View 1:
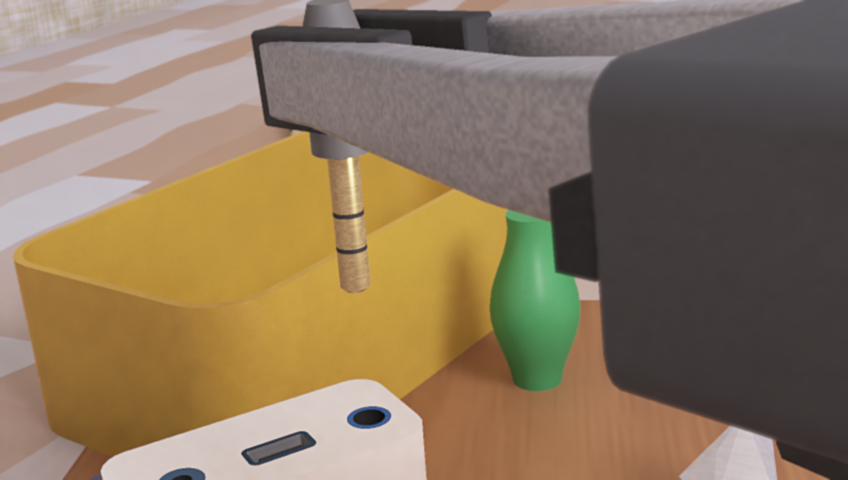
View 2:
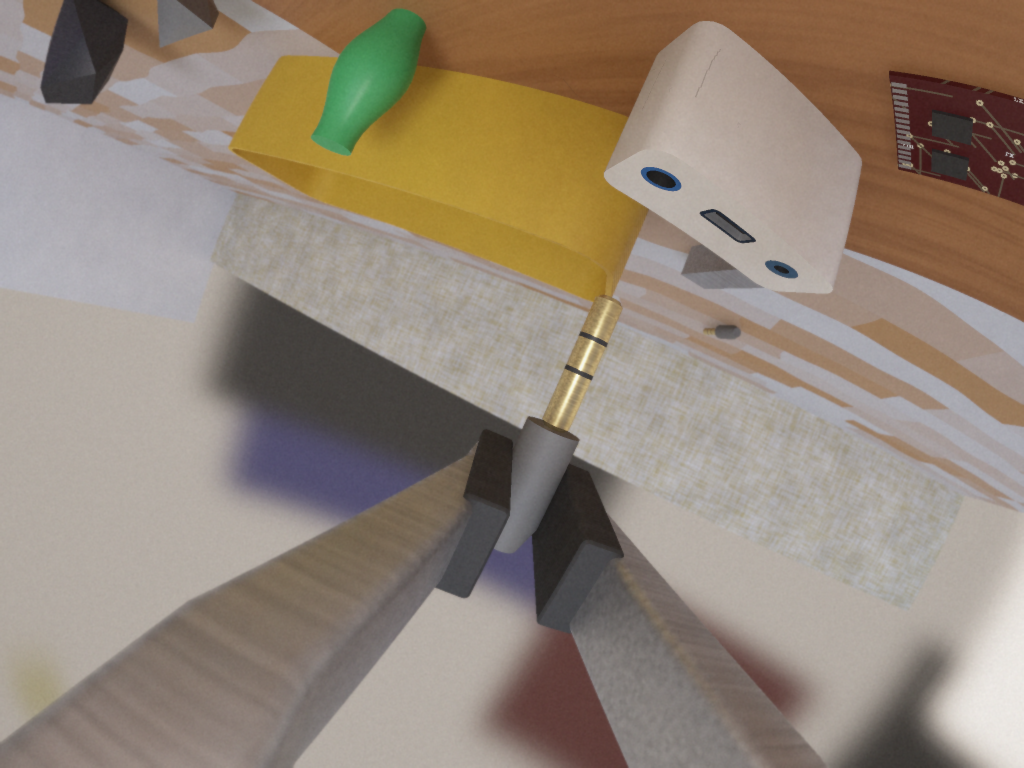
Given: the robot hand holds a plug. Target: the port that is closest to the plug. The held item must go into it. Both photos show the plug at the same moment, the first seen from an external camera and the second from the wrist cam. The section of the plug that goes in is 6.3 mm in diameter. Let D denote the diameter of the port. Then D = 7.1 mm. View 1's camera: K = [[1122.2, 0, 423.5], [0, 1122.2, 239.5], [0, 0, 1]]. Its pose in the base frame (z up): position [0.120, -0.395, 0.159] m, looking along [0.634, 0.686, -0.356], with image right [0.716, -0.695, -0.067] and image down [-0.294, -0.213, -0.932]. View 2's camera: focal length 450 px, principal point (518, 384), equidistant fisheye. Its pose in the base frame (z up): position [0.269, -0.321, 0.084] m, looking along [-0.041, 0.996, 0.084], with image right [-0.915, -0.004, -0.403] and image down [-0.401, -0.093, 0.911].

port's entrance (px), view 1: (369, 417)
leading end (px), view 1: (355, 289)
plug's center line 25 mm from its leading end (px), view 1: (344, 174)
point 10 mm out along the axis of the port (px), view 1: (365, 376)
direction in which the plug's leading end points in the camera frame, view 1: [0.07, 0.93, 0.36]
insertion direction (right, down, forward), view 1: [0.07, 0.93, 0.36]
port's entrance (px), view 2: (661, 179)
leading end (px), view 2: (610, 298)
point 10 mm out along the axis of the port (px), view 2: (645, 216)
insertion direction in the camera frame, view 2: [0.40, -0.91, -0.08]
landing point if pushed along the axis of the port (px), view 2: (660, 179)
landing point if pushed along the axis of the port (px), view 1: (368, 417)

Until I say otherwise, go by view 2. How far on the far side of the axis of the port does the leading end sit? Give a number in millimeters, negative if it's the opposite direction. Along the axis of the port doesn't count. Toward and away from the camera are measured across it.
0.3

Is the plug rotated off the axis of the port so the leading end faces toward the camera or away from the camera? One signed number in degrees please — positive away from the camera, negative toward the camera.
0.0

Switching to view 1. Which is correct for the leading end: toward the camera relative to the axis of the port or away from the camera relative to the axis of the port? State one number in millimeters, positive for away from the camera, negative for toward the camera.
0.2
